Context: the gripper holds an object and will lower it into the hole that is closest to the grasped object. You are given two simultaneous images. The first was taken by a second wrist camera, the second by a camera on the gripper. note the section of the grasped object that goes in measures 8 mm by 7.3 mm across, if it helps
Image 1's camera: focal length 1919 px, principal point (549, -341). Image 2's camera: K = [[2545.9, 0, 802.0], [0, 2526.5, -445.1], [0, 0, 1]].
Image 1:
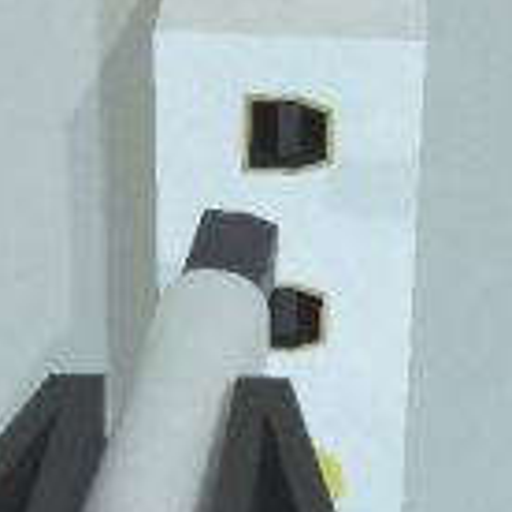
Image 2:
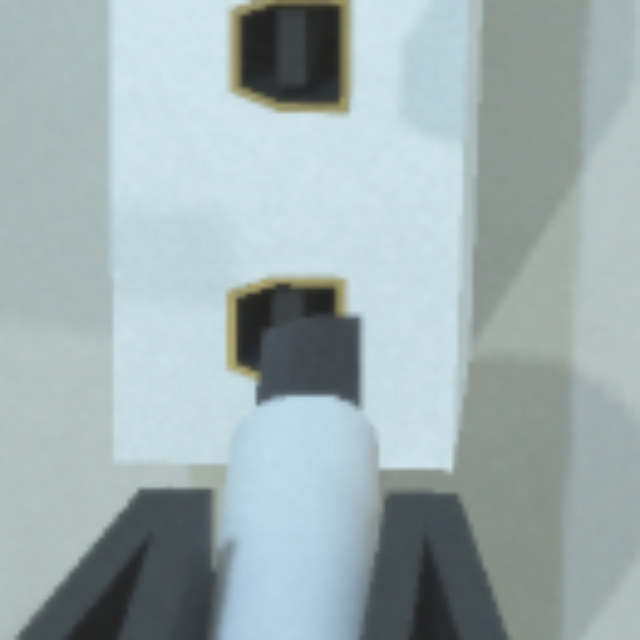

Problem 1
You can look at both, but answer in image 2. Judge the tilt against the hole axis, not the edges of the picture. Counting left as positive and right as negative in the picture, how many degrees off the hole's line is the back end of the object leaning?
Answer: -6°
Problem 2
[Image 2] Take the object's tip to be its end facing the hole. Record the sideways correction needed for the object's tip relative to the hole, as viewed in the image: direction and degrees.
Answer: Right, 6°
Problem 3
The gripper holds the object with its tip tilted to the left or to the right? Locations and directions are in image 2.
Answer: The tip is tilted to the left.
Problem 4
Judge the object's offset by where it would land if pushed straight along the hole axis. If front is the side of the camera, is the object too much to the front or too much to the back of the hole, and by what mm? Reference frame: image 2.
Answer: Too much to the front, 5 mm.
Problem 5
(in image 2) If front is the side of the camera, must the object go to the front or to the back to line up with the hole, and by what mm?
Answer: To the back, 5 mm.
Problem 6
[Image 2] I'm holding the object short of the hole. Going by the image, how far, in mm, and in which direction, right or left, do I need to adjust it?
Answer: 3 mm, left
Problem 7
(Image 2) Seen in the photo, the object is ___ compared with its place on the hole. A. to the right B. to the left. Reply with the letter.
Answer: A
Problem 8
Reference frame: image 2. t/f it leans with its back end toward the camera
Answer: false
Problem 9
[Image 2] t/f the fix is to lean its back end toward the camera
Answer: true
